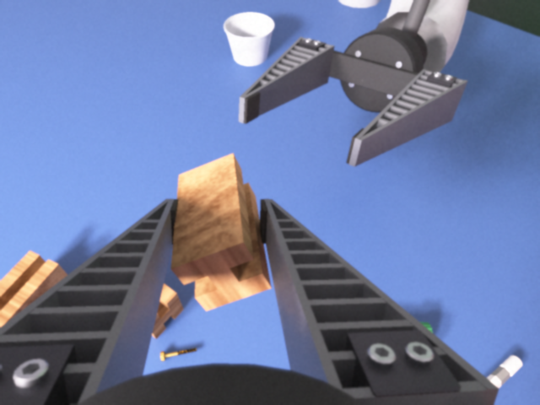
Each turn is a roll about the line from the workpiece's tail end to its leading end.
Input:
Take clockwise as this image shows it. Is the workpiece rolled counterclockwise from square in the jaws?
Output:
yes

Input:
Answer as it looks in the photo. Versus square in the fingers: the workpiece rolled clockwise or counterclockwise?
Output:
counterclockwise

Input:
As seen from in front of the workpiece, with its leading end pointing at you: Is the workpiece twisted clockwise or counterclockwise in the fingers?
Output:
clockwise
